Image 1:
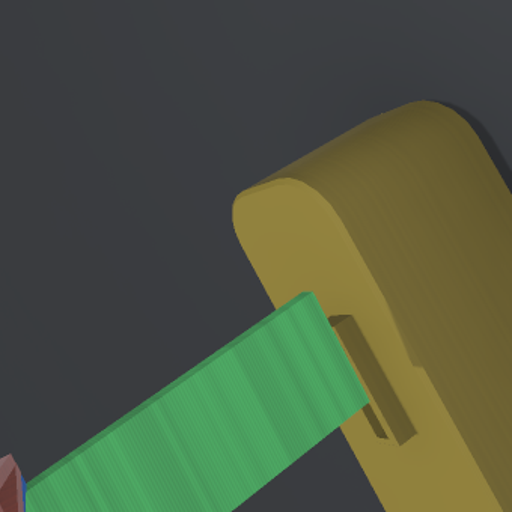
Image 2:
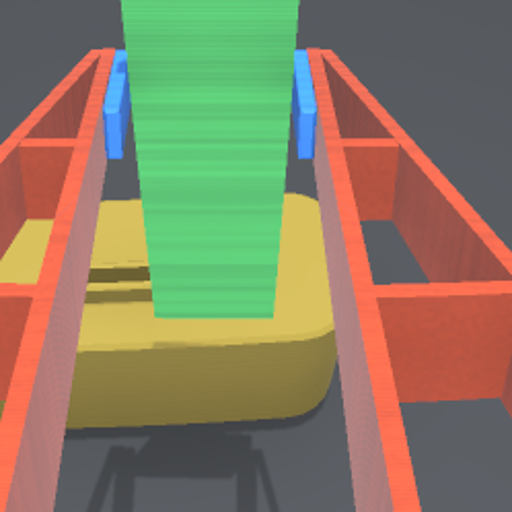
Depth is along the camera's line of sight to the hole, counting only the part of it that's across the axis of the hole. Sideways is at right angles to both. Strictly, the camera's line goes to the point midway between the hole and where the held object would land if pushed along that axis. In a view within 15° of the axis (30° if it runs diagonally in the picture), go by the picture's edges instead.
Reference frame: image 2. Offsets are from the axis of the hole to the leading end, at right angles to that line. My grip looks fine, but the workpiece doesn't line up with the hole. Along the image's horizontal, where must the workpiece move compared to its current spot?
To the left of it.
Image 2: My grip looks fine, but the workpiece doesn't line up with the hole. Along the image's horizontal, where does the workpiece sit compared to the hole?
To the right of it.
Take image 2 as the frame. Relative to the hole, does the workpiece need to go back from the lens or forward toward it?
Back from the lens, 14 mm.
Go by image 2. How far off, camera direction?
14 mm too close to the camera.
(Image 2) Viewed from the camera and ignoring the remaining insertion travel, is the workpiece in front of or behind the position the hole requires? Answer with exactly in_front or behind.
in_front
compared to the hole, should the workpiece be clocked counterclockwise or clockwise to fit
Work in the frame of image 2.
counterclockwise
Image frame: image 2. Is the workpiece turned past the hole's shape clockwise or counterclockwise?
clockwise
